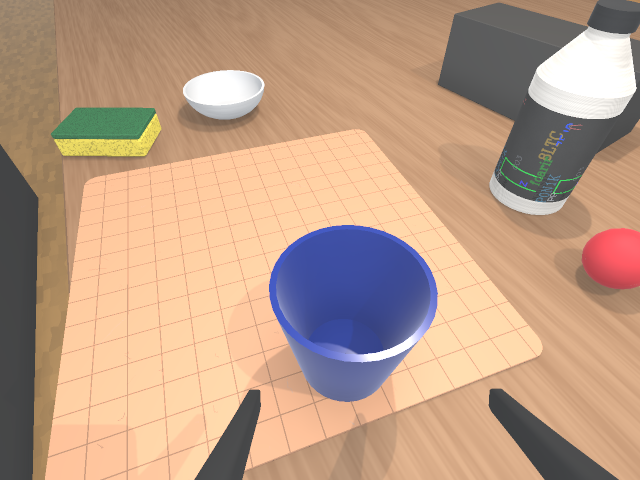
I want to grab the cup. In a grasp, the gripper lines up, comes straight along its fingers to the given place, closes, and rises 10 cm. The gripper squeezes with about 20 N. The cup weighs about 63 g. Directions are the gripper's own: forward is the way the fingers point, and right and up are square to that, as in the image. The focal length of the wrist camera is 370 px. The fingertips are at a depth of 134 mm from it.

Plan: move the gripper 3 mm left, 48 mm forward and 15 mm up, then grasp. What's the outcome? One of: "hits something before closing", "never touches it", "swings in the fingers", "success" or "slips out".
success
